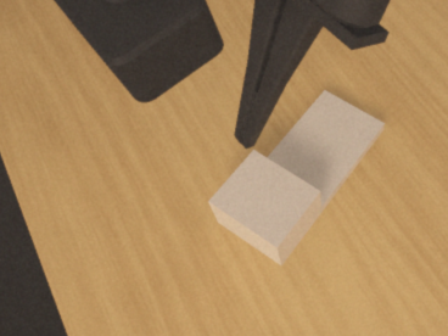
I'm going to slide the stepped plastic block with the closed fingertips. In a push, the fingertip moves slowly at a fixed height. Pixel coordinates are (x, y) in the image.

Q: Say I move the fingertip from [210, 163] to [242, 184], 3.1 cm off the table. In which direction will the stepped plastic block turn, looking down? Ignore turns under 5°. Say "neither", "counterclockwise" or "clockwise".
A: counterclockwise
